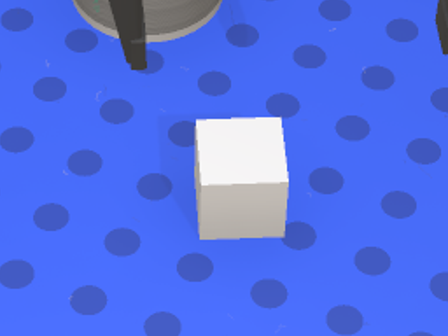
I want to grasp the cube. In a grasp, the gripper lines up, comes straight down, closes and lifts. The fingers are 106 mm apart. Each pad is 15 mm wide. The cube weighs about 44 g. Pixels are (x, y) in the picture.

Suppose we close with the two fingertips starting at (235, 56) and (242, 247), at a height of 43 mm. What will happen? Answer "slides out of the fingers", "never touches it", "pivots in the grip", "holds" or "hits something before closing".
never touches it
